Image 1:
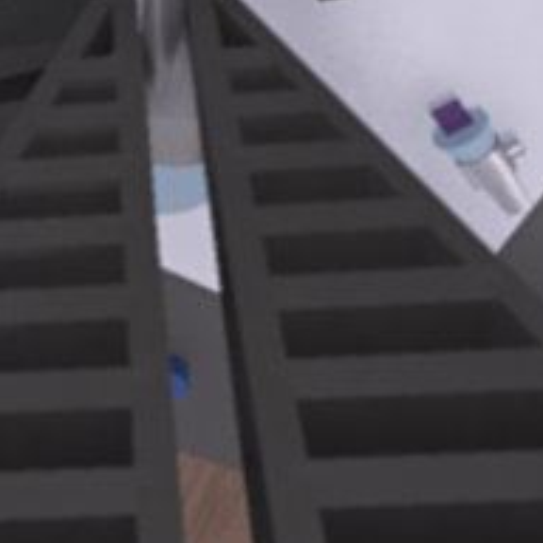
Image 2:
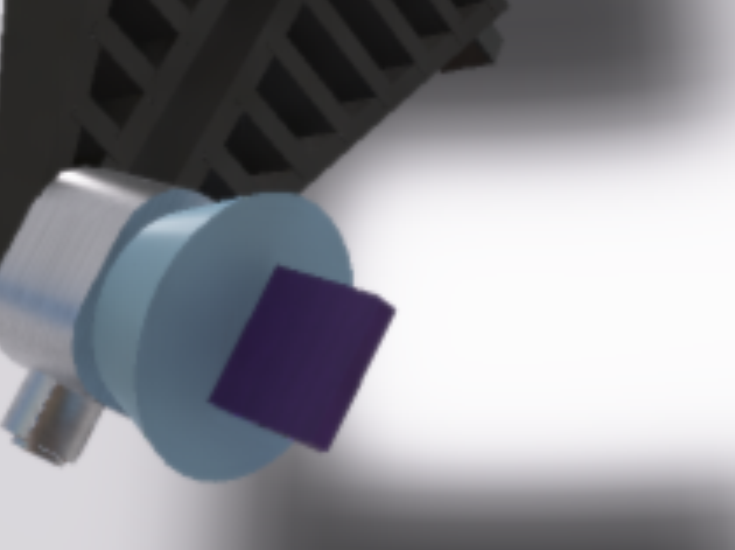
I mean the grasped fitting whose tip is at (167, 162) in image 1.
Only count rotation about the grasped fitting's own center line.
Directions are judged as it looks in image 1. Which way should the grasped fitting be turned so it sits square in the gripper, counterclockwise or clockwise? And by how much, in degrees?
counterclockwise, 10.6 deg

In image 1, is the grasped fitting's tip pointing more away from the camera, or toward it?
away

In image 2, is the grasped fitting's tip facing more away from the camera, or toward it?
toward

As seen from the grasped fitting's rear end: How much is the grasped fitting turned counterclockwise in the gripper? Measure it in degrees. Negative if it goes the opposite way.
-10.6
